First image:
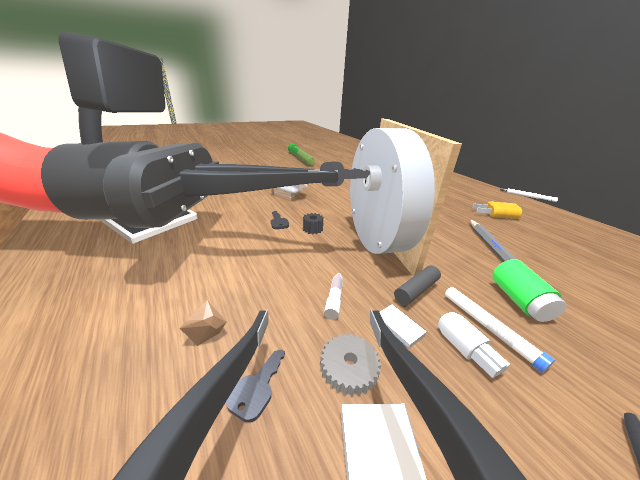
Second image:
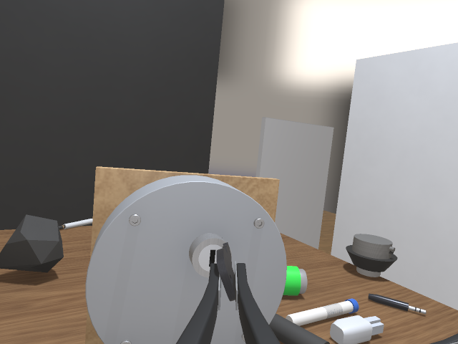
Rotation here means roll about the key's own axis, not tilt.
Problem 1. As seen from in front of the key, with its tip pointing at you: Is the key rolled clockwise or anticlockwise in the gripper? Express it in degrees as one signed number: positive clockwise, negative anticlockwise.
+18.5
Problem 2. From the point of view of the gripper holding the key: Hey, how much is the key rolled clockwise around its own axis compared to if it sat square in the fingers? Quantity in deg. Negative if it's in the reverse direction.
-18.5
